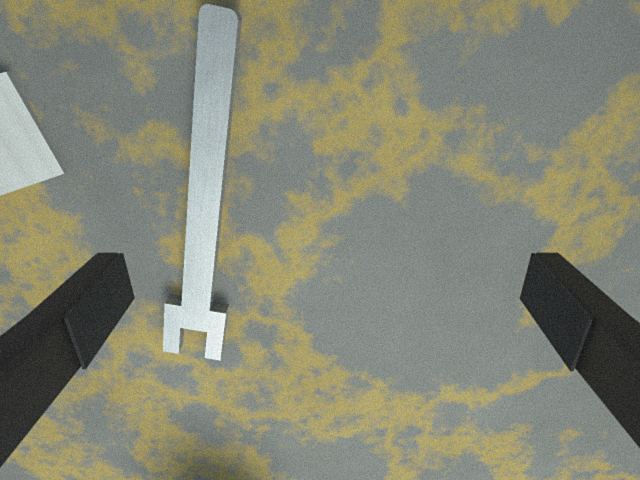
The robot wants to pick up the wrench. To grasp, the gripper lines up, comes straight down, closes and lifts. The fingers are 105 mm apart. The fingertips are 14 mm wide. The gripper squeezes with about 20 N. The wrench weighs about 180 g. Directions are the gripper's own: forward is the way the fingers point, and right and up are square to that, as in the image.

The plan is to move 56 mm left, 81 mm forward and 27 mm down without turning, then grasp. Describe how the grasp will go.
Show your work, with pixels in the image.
Open fingertips: [95, 230] and [318, 230]
Their height above the table: 4 mm
Way in: clear.
The fingers overlap it by 4 mm from their tips.
Width at the pads: 16 mm
Once gripped, the pads press on it head-on.
Weight: about 180 g
Center of mass: [203, 228], 1 mm horizontally from the middle of where it's gripped
The pads can hold that.
Answer: It's held firmly, and lifts cleanly.
